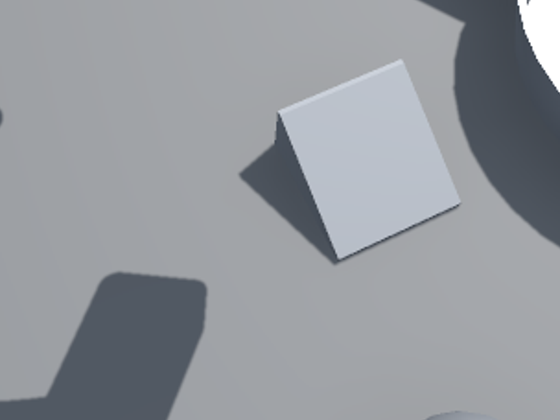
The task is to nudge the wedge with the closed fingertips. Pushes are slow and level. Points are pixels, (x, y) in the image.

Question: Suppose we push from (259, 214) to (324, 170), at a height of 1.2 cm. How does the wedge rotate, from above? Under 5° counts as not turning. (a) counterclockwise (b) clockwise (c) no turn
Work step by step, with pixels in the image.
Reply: In the image, it goes mostly right.
The center of mass is at (359, 147).
The push's line passes through the center of mass.
Pushing right, through the center of mass, slides it with almost no turn.
Answer: c
